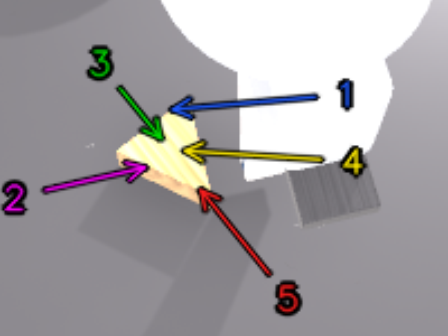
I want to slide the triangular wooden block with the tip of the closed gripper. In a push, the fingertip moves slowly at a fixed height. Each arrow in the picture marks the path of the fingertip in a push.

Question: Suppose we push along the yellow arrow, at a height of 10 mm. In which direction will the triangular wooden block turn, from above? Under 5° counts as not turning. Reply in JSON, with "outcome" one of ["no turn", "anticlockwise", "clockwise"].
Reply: {"outcome": "no turn"}
